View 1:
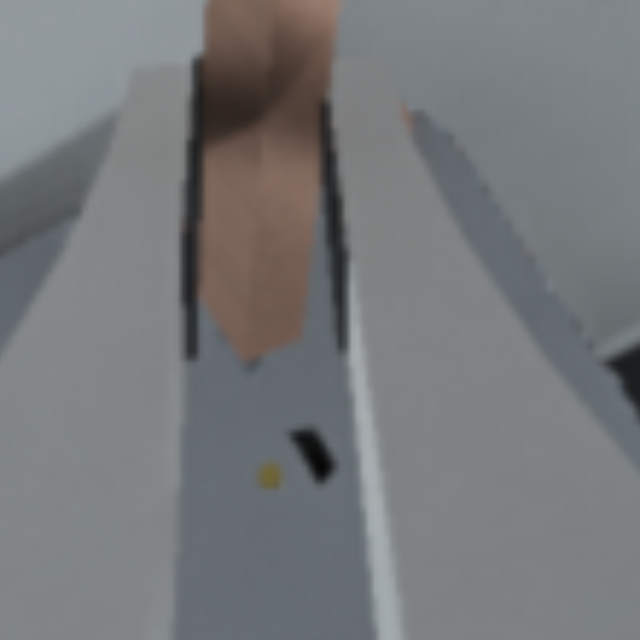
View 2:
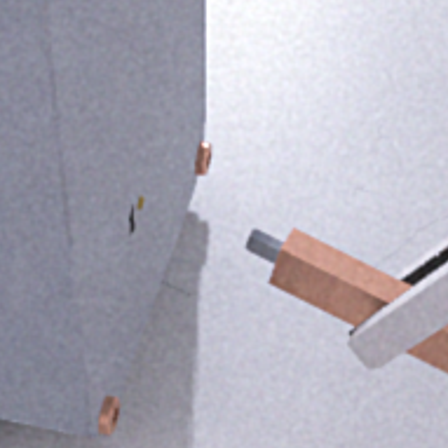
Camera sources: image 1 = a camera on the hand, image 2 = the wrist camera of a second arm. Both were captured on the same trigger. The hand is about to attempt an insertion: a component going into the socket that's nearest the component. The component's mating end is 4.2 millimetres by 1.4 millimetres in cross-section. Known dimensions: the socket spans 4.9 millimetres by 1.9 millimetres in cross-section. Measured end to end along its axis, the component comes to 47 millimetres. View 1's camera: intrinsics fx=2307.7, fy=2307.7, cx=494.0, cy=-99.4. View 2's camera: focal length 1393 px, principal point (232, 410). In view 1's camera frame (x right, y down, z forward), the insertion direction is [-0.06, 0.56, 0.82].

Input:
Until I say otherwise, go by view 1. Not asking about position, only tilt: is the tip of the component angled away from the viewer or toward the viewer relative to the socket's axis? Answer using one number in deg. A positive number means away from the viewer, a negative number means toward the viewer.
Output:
-15

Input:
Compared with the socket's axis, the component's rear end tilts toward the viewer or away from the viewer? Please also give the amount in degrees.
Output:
15° away

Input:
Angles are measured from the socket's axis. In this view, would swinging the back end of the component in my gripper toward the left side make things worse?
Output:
No

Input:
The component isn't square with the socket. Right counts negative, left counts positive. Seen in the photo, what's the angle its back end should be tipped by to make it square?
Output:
5°

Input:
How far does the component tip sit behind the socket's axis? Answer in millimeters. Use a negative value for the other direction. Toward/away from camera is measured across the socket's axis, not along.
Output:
+1.3

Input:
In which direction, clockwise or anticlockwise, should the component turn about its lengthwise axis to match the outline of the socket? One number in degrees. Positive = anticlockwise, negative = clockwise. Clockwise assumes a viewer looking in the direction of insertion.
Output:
0

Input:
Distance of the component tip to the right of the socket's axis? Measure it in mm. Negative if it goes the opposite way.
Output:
-5.2

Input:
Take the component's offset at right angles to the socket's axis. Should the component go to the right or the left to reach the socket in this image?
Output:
The right
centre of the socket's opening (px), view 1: (314, 452)
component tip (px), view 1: (240, 356)
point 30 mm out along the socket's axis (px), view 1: (313, 287)
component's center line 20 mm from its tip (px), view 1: (257, 165)
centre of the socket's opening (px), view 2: (131, 221)
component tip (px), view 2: (248, 239)
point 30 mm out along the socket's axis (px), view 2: (339, 260)
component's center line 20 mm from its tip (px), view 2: (372, 301)
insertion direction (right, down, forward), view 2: [-0.97, -0.20, 0.13]
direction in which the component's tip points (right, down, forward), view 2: [-0.89, -0.46, 0.08]
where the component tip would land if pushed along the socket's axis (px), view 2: (140, 219)
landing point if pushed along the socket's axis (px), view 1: (246, 440)

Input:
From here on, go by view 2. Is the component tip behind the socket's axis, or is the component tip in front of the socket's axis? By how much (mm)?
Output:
5.3 mm behind

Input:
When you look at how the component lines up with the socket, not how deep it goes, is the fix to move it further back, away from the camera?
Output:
No
